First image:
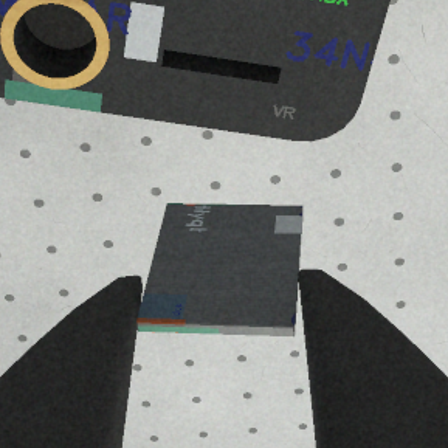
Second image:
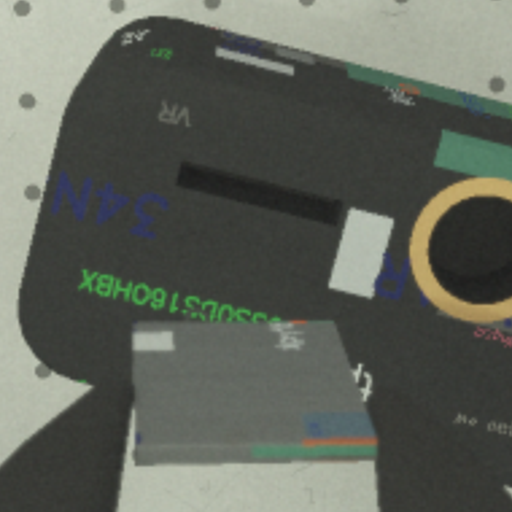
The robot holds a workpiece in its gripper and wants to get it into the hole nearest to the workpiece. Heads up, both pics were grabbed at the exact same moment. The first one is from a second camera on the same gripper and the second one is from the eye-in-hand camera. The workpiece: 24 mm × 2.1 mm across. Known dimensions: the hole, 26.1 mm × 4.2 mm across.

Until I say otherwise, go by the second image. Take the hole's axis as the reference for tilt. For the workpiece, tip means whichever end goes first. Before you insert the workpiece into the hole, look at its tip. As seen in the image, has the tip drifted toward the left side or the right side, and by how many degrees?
The left side, 6 degrees
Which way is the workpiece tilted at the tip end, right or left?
Left
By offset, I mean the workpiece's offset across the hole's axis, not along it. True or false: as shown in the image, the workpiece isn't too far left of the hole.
False
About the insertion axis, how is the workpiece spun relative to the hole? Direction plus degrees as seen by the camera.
CCW 13°
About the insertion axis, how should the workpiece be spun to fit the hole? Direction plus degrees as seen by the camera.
CW 13°
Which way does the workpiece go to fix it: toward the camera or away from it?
Toward the camera, 1.3 mm.
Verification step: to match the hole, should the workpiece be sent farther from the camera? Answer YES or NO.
NO
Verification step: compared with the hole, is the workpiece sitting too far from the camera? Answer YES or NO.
YES
